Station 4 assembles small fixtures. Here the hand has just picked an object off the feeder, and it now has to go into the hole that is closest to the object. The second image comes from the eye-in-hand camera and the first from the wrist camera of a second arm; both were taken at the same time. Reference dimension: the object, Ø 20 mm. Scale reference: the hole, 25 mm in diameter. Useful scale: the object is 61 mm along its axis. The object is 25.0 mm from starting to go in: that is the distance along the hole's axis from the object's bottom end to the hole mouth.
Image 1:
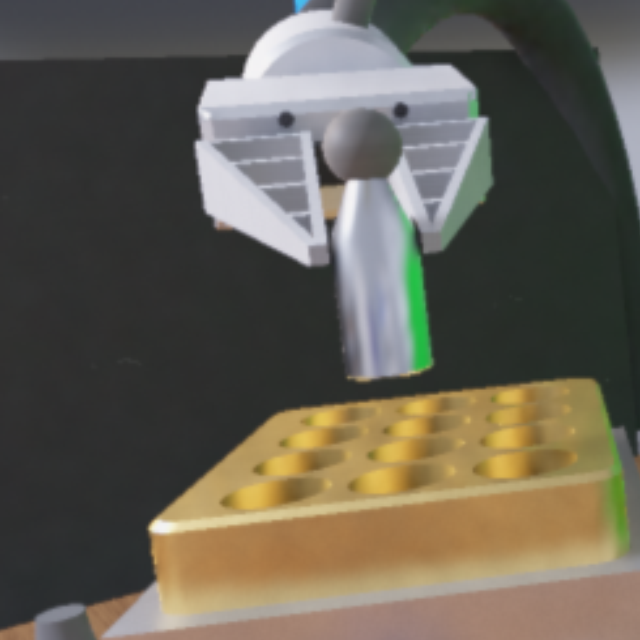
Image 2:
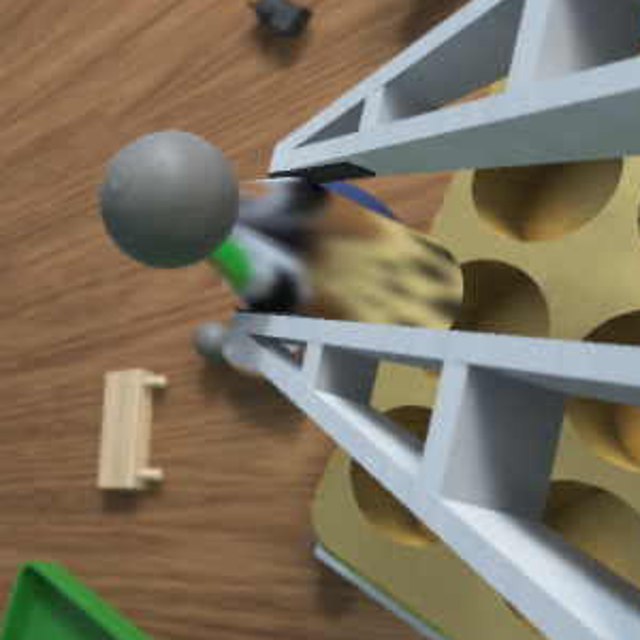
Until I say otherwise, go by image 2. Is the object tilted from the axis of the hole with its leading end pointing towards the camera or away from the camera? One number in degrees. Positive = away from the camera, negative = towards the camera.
0
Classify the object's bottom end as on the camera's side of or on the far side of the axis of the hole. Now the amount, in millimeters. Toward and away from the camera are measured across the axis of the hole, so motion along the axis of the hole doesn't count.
camera's side, 2.0 mm
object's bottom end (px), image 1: [389, 371]
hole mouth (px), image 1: [401, 477]
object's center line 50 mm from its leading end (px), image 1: [364, 158]
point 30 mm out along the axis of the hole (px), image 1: [386, 351]
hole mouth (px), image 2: [475, 326]
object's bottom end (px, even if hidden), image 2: [403, 295]
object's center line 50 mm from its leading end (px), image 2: [182, 206]
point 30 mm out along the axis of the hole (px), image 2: [375, 285]
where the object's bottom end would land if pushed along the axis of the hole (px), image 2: [486, 329]
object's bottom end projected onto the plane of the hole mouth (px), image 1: [402, 475]
